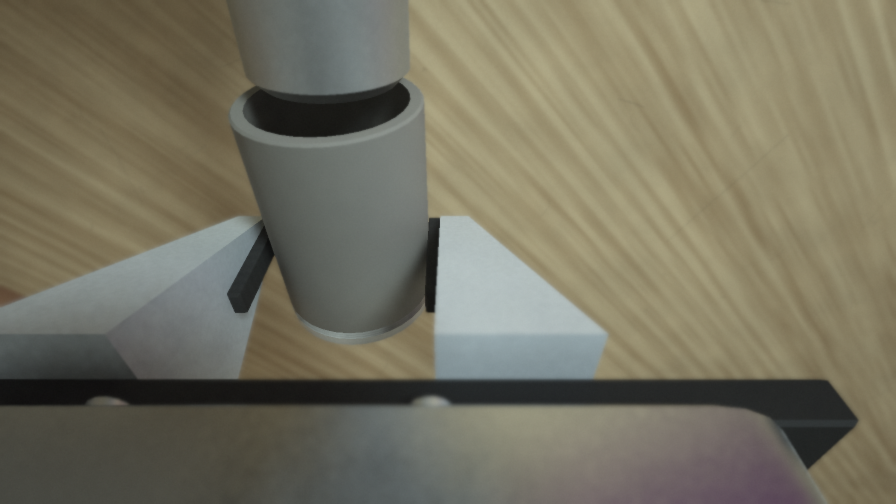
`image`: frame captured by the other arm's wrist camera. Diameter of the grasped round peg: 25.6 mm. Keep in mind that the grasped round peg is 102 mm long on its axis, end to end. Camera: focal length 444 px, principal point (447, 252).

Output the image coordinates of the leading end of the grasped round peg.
(331, 79)

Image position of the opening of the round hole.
(328, 99)

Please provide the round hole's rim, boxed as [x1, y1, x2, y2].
[242, 71, 410, 137]

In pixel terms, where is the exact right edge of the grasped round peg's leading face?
(397, 75)

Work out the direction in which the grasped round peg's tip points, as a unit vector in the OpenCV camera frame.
[-0.02, 0.77, 0.63]

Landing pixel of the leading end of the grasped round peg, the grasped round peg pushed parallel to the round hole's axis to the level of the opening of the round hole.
(333, 90)

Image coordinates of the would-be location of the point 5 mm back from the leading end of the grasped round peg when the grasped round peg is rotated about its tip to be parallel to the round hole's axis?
(326, 46)

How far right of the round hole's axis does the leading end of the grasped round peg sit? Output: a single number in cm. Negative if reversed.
0.10

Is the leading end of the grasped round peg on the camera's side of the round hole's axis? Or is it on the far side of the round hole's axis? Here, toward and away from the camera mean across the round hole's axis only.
Far side

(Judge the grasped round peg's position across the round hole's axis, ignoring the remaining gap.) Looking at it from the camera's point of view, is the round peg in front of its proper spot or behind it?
behind

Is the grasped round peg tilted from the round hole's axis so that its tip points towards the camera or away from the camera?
Towards

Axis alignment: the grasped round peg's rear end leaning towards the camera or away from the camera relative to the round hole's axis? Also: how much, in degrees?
Away, 2°

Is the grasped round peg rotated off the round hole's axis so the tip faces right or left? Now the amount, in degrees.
Left, 2°

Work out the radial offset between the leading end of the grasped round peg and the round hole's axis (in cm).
0.39 cm
